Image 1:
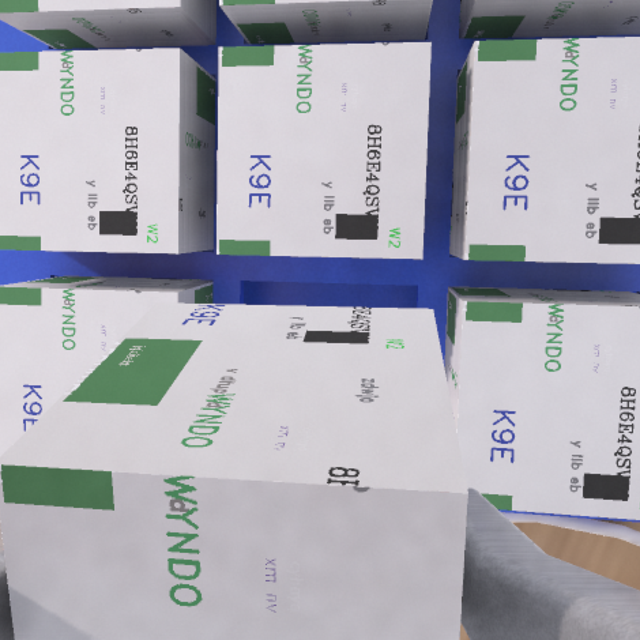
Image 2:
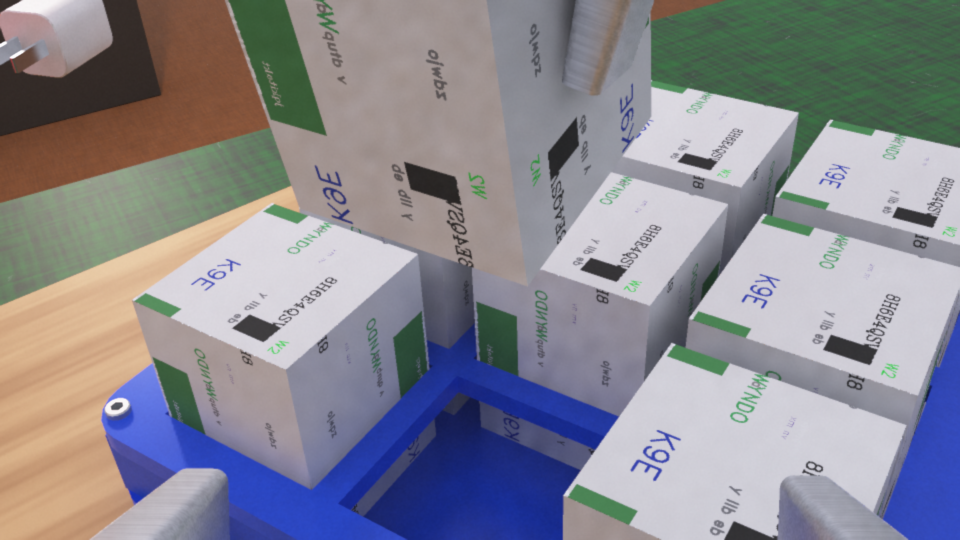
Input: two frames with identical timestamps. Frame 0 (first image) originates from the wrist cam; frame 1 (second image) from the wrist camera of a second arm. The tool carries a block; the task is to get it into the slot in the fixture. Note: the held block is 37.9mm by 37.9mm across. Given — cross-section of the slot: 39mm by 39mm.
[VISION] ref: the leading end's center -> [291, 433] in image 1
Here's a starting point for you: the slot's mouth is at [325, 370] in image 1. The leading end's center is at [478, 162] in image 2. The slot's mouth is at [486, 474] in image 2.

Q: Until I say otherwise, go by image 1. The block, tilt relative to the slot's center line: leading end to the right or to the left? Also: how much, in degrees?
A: 0°

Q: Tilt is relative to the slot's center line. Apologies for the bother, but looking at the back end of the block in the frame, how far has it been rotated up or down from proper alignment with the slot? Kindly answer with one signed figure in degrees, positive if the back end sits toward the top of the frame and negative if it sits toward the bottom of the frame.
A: -10°

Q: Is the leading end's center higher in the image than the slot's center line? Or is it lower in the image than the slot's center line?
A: Higher

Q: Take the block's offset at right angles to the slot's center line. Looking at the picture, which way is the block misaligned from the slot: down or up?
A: Up
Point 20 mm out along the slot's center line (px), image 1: [317, 387]
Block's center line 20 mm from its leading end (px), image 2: [457, 44]
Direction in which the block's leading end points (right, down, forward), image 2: [0.13, 0.70, 0.70]
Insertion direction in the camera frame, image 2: [0.04, 0.80, 0.59]
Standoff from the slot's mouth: 65.3 mm
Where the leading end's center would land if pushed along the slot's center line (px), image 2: [493, 465]
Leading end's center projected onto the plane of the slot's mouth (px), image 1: [325, 360]

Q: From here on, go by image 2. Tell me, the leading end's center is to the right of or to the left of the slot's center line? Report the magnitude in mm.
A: Right, 1.4 mm

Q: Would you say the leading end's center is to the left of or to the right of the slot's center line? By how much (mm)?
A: Right, 1.4 mm
